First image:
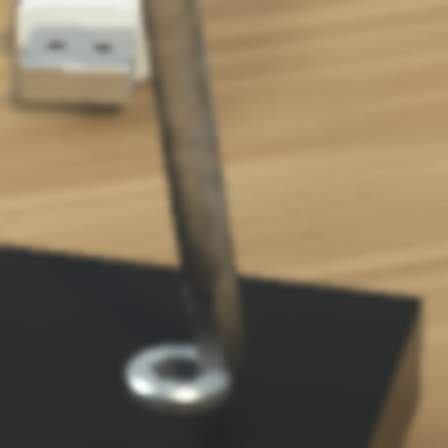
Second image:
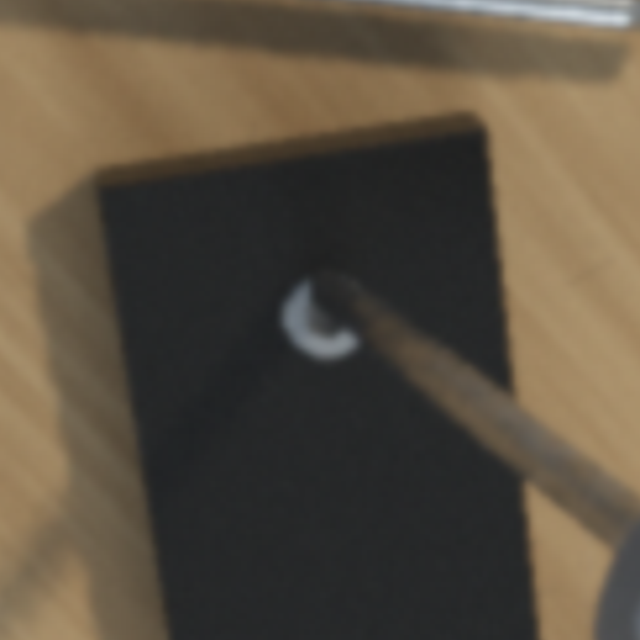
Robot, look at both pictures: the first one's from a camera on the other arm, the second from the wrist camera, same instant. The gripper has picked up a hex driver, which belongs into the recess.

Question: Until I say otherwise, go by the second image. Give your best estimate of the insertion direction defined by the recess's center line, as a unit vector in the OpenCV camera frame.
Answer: [0.00, -0.30, 0.95]
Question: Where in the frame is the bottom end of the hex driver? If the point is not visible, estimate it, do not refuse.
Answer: [325, 287]
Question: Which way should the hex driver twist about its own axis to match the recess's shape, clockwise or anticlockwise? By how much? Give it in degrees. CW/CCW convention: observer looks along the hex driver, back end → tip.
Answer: Can't tell exactly from this view: probably between 15° clockwise and 13° anticlockwise. I'd look again from closer, or from another side.
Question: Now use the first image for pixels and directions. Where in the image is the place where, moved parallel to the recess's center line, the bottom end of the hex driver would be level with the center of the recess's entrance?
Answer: [221, 375]
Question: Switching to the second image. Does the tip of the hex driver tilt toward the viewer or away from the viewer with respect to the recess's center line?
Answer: Toward
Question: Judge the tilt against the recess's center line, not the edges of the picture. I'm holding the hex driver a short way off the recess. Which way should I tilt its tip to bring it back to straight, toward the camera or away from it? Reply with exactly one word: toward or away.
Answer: away
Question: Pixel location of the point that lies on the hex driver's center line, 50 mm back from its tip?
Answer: [526, 444]
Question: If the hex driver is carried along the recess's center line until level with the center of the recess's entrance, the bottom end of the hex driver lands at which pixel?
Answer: [324, 283]
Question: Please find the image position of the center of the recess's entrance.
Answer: [328, 317]
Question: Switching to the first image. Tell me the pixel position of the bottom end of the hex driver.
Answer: [221, 358]
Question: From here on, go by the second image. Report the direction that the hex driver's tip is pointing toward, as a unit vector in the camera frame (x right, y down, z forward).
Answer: [-0.26, -0.32, 0.91]
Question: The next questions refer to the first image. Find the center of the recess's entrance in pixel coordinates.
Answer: [178, 369]
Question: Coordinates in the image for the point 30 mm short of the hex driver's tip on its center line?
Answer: [181, 89]
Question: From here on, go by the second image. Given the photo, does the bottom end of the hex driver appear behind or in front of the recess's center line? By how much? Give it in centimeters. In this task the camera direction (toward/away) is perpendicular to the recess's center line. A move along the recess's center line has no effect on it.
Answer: In front, 0.4 cm
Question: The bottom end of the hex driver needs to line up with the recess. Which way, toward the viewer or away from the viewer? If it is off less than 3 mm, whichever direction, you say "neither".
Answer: Away
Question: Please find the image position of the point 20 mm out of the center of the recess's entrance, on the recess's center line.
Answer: [346, 371]
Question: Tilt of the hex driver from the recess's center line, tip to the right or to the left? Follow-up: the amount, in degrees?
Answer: Left, 14°
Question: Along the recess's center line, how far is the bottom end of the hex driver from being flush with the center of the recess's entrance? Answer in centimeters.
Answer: 0.2 cm
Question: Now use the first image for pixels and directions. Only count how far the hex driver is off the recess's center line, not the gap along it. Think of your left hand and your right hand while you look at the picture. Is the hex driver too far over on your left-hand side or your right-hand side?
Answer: It's too far over on the right-hand side.
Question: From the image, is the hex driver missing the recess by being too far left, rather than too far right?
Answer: No
